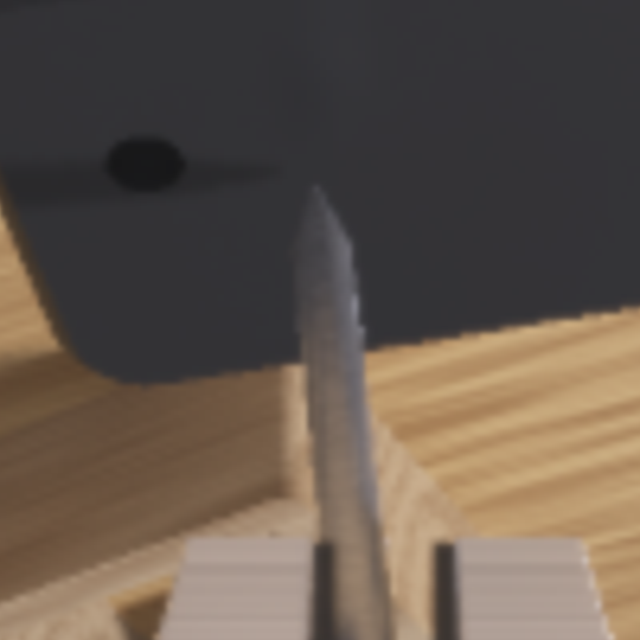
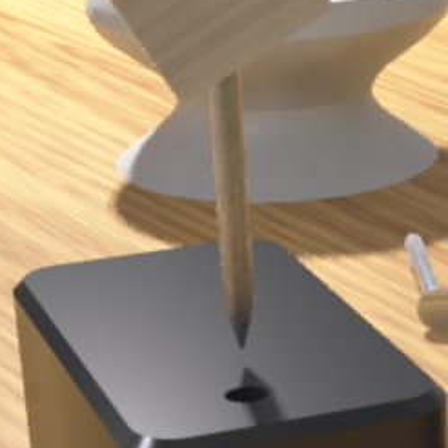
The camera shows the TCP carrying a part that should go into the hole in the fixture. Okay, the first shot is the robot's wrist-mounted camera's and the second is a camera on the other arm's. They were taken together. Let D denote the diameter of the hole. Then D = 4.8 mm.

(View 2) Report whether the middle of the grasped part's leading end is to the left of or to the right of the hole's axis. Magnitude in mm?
Left, 0.1 mm
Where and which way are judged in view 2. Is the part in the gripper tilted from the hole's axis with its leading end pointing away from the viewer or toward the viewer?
Toward
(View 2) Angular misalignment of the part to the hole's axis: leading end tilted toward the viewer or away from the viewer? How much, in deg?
Toward, 3°
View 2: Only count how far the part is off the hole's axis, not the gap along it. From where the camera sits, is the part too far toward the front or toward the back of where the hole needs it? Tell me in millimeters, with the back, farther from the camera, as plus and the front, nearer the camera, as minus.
+10.3 mm
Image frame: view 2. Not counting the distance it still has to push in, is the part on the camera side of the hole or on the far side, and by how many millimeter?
On the far side, 10.3 mm.
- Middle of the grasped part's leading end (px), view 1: (314, 188)
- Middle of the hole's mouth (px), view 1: (145, 164)
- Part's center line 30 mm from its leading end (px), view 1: (358, 600)
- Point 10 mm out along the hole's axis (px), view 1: (139, 286)
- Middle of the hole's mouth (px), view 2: (246, 394)
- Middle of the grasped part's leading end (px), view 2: (242, 347)
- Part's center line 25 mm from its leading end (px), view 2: (227, 127)
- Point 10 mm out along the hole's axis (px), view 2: (240, 307)
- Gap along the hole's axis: 1.6 mm
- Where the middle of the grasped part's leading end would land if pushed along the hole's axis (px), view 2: (242, 361)
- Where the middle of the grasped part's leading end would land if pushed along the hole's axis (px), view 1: (314, 169)
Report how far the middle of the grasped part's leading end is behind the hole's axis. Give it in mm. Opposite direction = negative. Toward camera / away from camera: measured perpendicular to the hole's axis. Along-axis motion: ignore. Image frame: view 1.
0.3
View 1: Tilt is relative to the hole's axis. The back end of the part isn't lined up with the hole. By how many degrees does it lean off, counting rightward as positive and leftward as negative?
+3°
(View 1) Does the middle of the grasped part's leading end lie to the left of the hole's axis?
No
